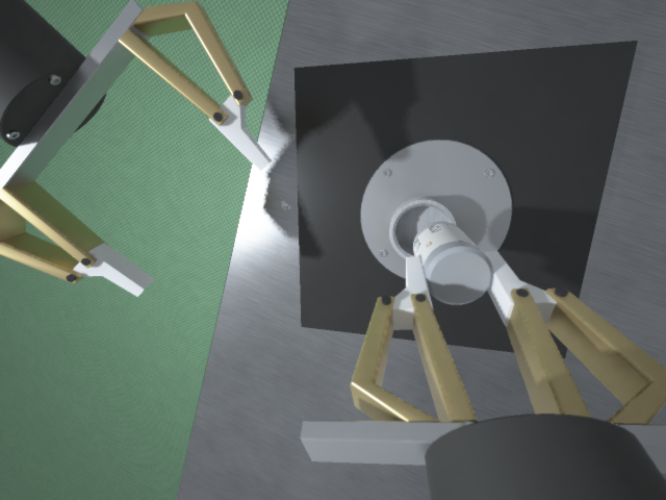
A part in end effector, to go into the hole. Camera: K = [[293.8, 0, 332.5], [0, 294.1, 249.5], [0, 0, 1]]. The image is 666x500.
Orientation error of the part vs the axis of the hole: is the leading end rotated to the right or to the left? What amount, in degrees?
6.4 degrees left
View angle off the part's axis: 23.7 degrees
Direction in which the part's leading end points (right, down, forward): [0.11, -0.36, 0.93]
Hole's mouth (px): (422, 232)
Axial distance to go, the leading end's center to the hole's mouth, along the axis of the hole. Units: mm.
Can't tell exactly when looking along the axis: probably 22 to 46 mm. A side view would settle it.
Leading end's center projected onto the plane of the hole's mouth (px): (433, 235)
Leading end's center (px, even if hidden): (438, 244)
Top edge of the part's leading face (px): (440, 223)
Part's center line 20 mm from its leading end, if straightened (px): (442, 252)
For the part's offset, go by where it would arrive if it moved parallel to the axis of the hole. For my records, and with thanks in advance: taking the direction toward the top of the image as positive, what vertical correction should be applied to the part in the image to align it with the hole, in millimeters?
+1.9 mm
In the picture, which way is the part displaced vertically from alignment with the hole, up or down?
Down
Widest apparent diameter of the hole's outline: 55 px
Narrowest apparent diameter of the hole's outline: 51 px
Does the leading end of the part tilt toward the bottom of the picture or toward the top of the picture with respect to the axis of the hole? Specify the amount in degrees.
6.8 degrees up
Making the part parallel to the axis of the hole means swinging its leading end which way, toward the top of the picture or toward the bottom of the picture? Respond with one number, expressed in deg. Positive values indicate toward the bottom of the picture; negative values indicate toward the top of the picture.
6.8
